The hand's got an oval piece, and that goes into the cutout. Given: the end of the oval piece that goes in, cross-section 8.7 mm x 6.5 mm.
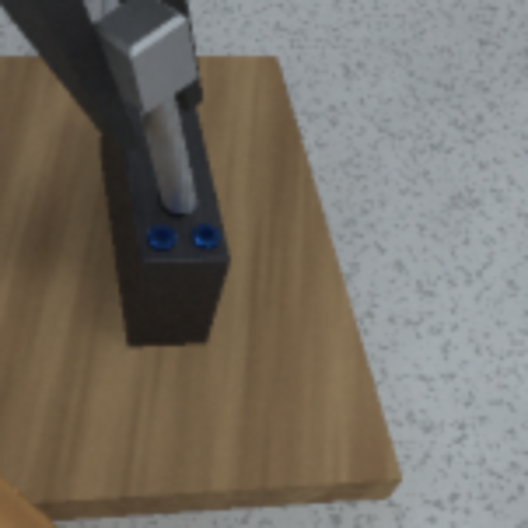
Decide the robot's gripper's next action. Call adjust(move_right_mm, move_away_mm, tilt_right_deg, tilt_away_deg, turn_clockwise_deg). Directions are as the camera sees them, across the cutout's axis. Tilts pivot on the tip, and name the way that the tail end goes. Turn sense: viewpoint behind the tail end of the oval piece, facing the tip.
adjust(-0.9, 2.5, 16, 5, 30)

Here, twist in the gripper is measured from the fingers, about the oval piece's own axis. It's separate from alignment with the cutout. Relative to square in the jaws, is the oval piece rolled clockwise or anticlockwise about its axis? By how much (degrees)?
Unclear from this view: probably between 17° clockwise and 11° anticlockwise. A closer look or another angle would help.

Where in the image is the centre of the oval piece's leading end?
[179, 200]

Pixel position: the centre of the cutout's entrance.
[174, 201]

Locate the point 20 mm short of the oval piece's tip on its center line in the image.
[163, 132]

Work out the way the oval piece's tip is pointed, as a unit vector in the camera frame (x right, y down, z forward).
[0.20, 0.50, 0.84]

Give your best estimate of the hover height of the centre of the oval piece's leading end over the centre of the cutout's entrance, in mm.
3.2

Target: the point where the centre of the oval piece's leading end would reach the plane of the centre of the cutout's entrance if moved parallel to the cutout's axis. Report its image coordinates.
[177, 210]
